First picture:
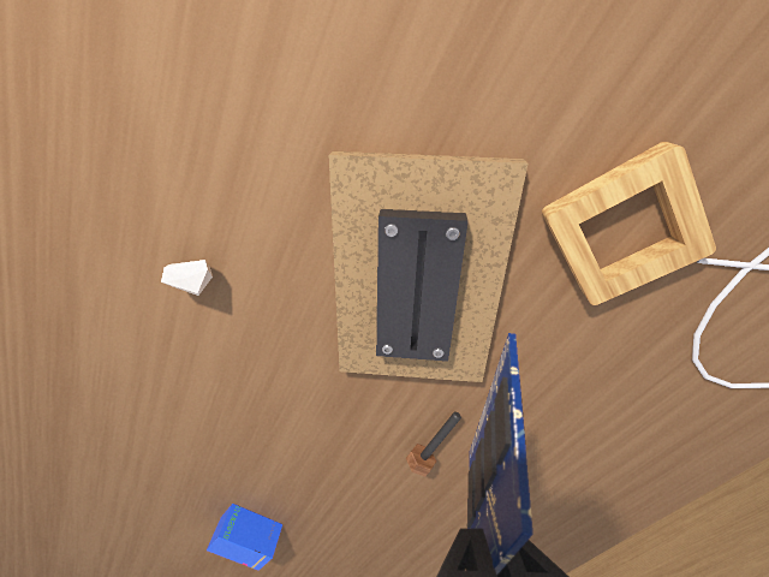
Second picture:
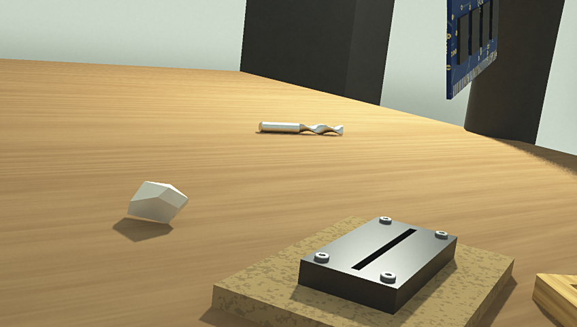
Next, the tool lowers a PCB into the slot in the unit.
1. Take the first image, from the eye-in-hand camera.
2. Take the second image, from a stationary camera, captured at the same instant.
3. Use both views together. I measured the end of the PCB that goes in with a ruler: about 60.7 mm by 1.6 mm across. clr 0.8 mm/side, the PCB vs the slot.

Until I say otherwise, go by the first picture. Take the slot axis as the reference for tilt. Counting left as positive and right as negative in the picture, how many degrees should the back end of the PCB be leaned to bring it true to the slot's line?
-8°
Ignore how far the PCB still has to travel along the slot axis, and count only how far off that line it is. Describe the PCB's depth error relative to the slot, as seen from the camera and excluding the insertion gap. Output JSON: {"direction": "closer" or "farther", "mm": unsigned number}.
{"direction": "closer", "mm": 4.1}
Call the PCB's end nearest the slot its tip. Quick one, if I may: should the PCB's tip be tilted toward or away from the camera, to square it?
Away
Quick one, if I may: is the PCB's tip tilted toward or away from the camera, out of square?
Toward
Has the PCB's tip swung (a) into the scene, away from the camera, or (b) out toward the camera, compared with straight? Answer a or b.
b
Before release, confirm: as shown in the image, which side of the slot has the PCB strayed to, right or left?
Right
